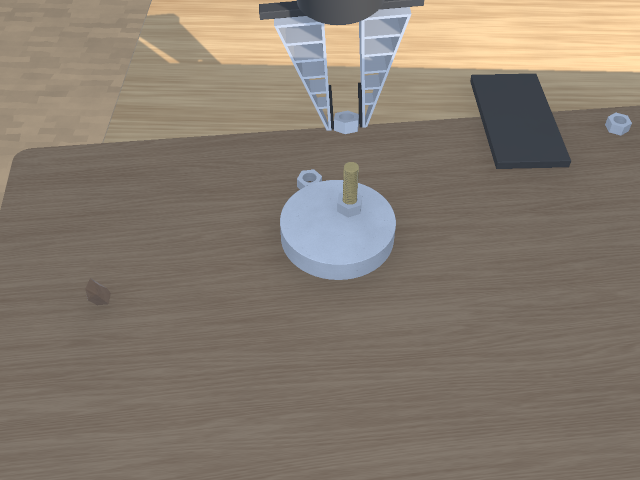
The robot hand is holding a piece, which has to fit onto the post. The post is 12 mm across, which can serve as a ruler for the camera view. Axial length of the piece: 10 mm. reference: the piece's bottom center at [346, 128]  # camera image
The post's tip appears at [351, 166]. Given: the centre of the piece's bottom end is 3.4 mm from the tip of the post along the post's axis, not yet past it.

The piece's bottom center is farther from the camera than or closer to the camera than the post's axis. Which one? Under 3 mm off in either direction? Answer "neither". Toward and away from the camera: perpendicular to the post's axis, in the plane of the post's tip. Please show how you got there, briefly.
Bottom at [346, 128], post at [351, 166]
Gap along the axis ≈ 3.4 mm
Pushed straight on, it lands at [346, 131]
Its miss has a component of 34.9 px farther from the camera
Scale that way ≈ 0.84 px/mm
Offset = 34.9 / 0.84 = 41.5 mm
Answer: farther

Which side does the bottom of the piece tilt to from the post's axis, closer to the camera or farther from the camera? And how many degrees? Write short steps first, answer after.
If it were straight, the piece would be seen about 50° from end-on
It's seen about 63° from end-on
Its rear end leans 63 - 50 = 13° farther from the camera, so its bottom points closer to the camera
Answer: closer, 13°

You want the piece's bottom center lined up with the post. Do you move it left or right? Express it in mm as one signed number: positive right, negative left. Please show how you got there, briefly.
Bottom at [346, 128], post at [351, 166]
Gap along the axis ≈ 3.4 mm
Pushed straight on, it lands at [346, 131]
Its miss has a component of 6.7 px left
Scale that way ≈ 1.26 px/mm
Offset = 6.7 / 1.26 = 5.3 mm
Answer: 5.3

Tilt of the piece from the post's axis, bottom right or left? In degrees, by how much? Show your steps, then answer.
Bottom at [346, 128]
10 mm back along its center line: [346, 116]
If it were straight, that would be at [346, 118]
The difference has a component of 0.4 px left
At about 1.25 px/mm, that's 0.4 / 1.25 = 0.3 mm
Its rear end leans asin(0.3 / 10) = 2° that way, so its bottom points right
Answer: right, 2°

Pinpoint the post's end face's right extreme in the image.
[358, 166]

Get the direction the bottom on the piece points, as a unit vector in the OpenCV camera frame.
[0.01, 0.81, 0.58]
